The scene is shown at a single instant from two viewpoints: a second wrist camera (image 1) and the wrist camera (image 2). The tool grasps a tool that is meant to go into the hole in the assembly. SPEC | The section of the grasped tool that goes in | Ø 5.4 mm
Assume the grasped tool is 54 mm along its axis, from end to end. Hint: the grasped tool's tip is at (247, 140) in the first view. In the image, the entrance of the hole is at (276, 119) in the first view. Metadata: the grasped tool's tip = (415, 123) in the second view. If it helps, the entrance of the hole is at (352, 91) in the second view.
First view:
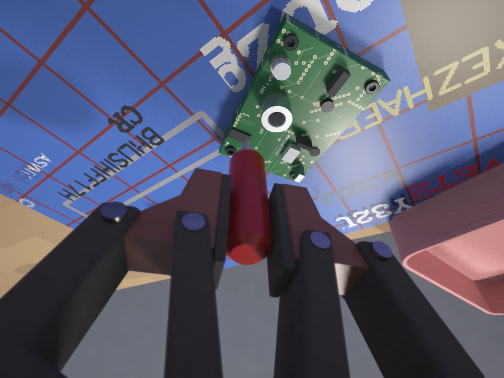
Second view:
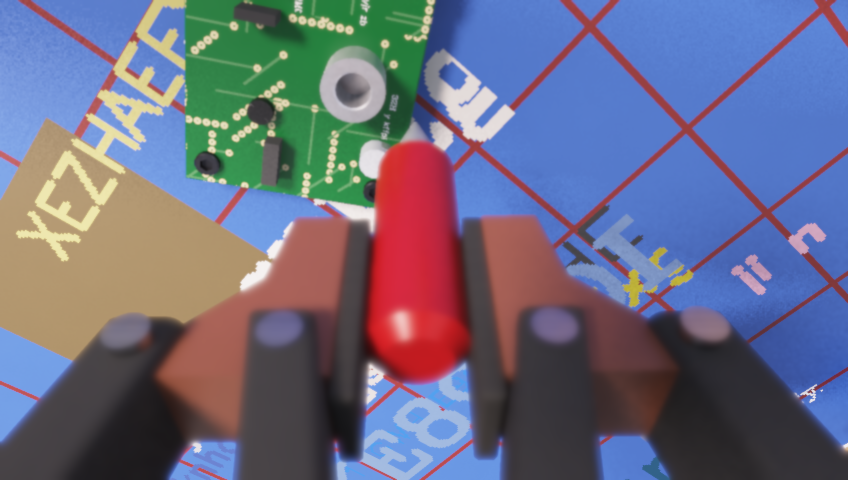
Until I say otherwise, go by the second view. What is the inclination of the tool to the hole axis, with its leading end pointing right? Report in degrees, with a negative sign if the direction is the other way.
+1
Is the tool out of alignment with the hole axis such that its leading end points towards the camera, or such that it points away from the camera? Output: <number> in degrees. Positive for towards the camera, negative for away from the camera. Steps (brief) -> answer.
Leading end at (415, 123)
50 mm back along its center line: (417, 335)
If it were straight, that would be at (431, 284)
The difference has a component of 55.7 px away from the camera
At about 7.13 px/mm, that's 55.7 / 7.13 = 7.8 mm
Its back end leans asin(7.8 / 50) = 9° that way, so its leading end points towards the camera
=> +9
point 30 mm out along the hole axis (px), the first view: (277, 166)
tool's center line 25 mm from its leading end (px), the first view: (247, 180)
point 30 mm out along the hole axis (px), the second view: (342, 145)
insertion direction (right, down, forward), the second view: [-0.05, -0.52, 0.85]
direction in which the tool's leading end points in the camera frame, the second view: [-0.02, -0.65, 0.76]
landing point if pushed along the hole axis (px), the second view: (412, 92)
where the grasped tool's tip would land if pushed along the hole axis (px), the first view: (249, 112)
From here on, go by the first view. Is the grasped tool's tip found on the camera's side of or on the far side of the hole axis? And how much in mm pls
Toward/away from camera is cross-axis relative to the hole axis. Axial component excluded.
3.3 mm to the camera's side
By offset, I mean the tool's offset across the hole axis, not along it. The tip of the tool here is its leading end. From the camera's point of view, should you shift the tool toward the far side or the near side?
The far side
